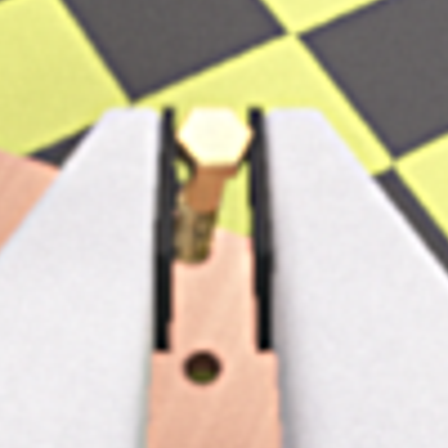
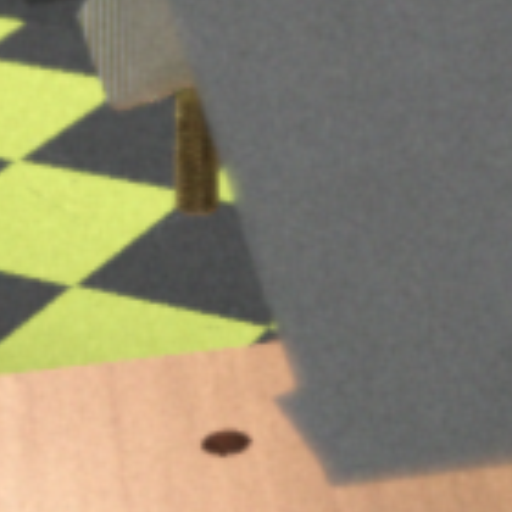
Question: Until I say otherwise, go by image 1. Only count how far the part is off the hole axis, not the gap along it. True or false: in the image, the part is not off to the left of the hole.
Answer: False
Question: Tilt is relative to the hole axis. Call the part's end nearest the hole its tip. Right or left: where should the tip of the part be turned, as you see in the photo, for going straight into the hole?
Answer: right
